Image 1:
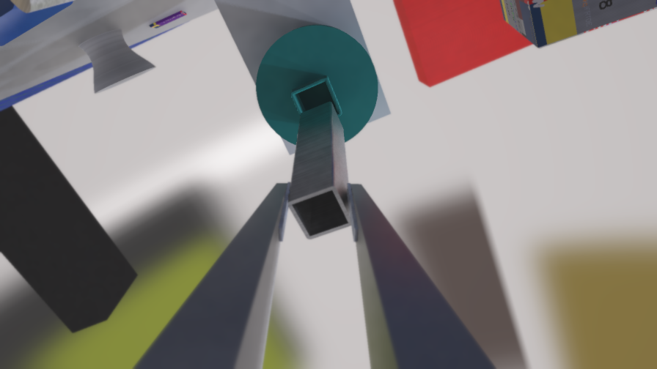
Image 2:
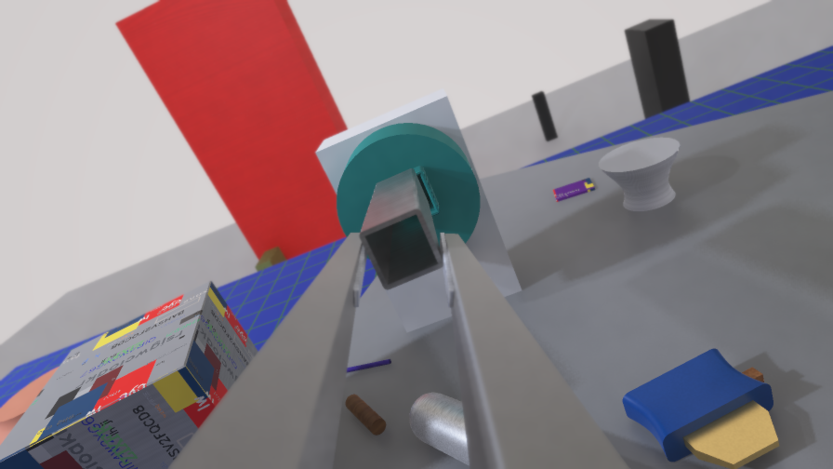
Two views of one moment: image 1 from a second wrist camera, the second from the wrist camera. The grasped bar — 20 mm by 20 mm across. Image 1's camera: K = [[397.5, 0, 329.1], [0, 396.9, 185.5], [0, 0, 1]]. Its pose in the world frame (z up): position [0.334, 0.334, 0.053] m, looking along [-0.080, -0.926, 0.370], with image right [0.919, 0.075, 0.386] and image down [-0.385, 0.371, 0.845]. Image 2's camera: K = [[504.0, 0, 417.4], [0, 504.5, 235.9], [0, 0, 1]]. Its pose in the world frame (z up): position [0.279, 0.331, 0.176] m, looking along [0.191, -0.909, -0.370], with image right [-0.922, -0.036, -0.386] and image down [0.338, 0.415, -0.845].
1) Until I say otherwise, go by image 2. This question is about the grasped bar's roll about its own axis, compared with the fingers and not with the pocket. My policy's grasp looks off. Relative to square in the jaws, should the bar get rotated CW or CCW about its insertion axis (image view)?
CW
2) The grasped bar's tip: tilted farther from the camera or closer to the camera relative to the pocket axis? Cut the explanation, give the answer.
farther
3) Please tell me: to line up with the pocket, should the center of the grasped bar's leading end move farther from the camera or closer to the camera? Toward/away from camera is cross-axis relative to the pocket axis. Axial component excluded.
farther
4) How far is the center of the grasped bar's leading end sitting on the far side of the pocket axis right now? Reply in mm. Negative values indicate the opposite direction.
-8
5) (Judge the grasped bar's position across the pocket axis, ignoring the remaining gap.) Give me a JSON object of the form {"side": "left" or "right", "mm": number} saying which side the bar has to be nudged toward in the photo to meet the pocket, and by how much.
{"side": "right", "mm": 3}
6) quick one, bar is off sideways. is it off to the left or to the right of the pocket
to the left
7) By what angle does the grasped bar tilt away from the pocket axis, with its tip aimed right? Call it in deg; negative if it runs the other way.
0
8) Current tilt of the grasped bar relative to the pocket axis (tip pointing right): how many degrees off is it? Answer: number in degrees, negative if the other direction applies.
0
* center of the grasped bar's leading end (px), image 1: (322, 122)
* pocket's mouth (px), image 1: (316, 103)
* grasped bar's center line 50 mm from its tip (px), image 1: (321, 161)
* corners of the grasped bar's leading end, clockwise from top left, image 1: (299, 113), (331, 100), (344, 130), (313, 142)
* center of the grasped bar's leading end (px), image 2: (402, 194)
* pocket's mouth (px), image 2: (409, 200)
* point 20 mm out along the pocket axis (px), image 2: (409, 214)
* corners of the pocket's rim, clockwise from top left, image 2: (382, 190), (420, 175), (435, 210), (399, 225)
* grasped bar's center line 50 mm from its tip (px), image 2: (402, 217)
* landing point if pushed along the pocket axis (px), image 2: (402, 186)
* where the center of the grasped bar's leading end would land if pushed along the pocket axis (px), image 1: (321, 116)
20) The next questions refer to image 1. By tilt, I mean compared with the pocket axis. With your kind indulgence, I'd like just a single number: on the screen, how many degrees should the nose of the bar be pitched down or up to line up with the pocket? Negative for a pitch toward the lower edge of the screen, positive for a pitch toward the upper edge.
-8°
